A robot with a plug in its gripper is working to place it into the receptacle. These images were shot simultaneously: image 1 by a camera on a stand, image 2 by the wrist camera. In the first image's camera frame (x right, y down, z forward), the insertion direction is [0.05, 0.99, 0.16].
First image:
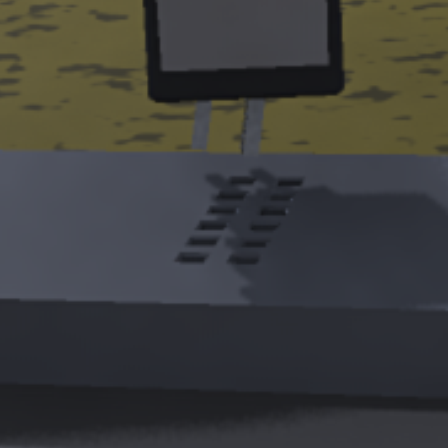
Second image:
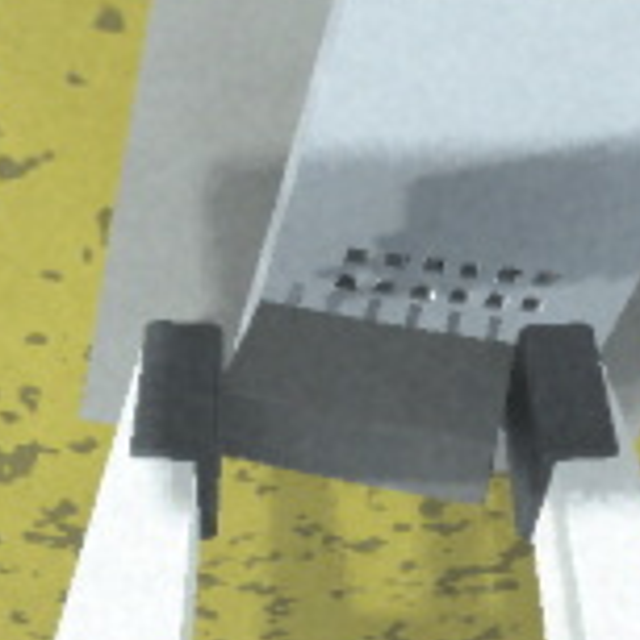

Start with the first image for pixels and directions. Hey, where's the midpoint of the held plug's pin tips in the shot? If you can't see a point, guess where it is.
(224, 148)
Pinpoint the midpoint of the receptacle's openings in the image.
(242, 217)
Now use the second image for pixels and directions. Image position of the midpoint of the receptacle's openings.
(447, 282)
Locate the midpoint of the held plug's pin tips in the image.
(394, 320)
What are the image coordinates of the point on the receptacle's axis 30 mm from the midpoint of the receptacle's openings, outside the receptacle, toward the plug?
(467, 468)
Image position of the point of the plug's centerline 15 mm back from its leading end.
(370, 396)
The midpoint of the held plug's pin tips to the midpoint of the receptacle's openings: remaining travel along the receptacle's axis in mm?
5 mm
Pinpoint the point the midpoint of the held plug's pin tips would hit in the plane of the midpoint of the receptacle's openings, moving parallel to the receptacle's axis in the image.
(392, 291)
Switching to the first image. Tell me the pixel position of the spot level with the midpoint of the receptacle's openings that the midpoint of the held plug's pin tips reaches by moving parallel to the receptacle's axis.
(226, 198)
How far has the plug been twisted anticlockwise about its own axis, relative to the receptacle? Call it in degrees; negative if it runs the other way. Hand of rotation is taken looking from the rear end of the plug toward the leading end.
+11
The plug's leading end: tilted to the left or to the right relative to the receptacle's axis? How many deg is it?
9 deg left
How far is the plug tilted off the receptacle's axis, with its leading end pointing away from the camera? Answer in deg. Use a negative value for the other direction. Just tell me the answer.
-14
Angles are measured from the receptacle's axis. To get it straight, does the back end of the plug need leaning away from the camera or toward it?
Toward the camera
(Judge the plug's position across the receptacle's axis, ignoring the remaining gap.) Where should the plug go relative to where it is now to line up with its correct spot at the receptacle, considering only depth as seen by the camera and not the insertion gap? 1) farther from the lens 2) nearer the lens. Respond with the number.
2
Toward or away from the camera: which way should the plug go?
Toward the camera
